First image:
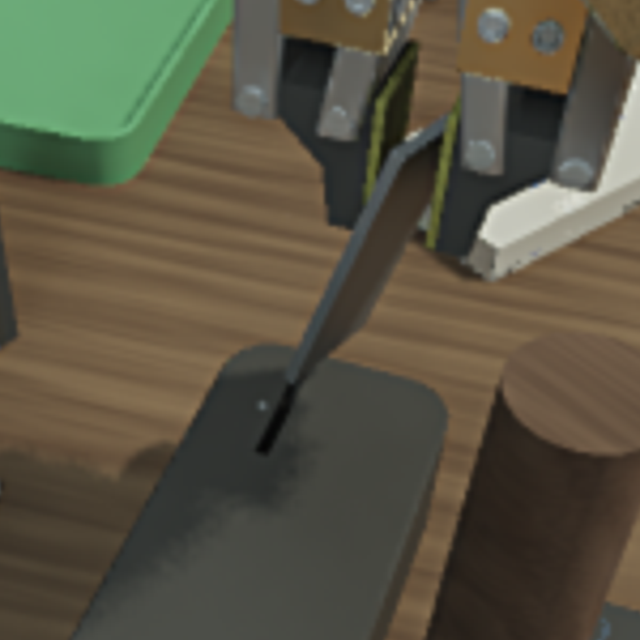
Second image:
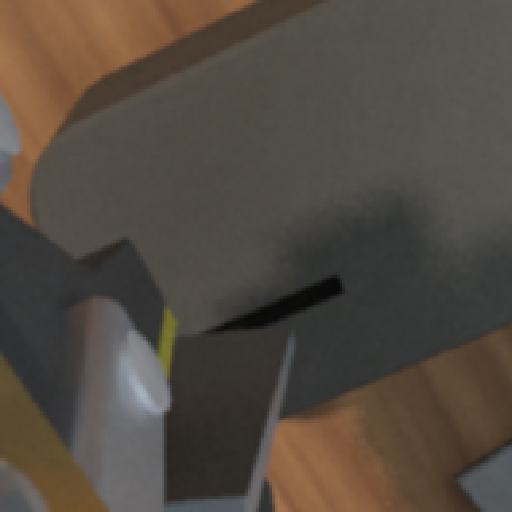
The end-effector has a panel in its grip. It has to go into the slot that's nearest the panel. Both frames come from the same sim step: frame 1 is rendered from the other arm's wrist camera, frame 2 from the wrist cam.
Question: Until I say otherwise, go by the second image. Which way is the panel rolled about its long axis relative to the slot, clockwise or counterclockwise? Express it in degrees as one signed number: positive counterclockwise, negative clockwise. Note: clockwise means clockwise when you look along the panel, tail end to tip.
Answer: -18
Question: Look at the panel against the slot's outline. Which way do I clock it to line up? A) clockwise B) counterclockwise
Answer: B
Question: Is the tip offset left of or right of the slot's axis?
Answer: Left
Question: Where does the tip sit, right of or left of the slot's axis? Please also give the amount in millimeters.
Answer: Left, 8.4 mm
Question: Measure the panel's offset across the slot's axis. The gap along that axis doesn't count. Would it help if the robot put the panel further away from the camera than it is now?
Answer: Yes
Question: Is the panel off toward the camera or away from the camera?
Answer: toward the camera
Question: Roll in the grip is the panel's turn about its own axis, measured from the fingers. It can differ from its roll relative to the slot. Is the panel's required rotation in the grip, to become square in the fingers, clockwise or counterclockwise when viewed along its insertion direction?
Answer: Counterclockwise
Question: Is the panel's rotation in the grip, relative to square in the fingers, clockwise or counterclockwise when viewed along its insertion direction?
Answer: Clockwise
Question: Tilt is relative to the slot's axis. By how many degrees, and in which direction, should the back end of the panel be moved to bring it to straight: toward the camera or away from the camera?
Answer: 14°, away from the camera
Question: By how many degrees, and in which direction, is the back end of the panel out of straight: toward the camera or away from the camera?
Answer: 14°, toward the camera
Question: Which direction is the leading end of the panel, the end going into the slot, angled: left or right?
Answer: right
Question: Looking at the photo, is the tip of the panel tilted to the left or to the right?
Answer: To the right.
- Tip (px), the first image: [324, 351]
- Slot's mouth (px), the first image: [281, 411]
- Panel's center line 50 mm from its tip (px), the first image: [420, 163]
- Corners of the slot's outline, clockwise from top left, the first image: [294, 369], [308, 373], [267, 456], [253, 452]
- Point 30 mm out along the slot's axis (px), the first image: [288, 302]
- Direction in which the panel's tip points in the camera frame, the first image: [-0.29, 0.52, 0.81]
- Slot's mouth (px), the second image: [255, 320]
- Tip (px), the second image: [192, 344]
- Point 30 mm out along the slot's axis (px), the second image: [263, 432]
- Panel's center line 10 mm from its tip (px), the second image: [178, 362]
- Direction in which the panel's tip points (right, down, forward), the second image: [0.05, -0.25, 0.97]
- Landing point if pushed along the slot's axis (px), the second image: [195, 299]
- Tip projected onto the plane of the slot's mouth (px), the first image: [319, 400]
